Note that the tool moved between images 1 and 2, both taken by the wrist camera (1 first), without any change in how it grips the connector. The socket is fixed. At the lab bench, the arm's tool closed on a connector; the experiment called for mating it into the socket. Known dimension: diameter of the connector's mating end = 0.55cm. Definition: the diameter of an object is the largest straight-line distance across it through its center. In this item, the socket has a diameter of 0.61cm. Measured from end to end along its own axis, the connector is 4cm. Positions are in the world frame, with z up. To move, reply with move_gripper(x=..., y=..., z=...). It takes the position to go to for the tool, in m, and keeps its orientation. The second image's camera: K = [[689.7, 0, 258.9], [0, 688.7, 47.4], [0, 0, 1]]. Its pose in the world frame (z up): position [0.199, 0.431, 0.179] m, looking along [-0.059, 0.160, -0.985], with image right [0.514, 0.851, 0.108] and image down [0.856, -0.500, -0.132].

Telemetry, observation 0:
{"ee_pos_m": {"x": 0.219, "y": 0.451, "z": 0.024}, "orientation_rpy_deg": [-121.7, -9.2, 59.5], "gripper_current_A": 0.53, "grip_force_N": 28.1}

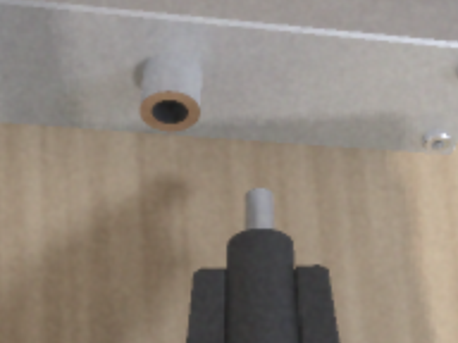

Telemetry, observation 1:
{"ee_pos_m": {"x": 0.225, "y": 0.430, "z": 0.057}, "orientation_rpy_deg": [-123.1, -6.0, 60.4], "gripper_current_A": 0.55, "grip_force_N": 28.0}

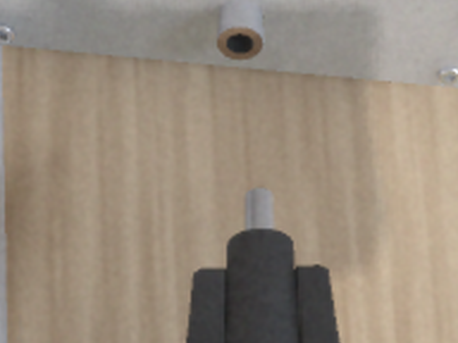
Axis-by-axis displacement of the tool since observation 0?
{"x": 0.006, "y": -0.021, "z": 0.033}
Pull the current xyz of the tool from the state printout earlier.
{"x": 0.225, "y": 0.430, "z": 0.057}
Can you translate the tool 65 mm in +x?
move_gripper(x=0.290, y=0.430, z=0.057)
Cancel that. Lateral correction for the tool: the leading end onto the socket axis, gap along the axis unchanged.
move_gripper(x=0.220, y=0.428, z=0.060)
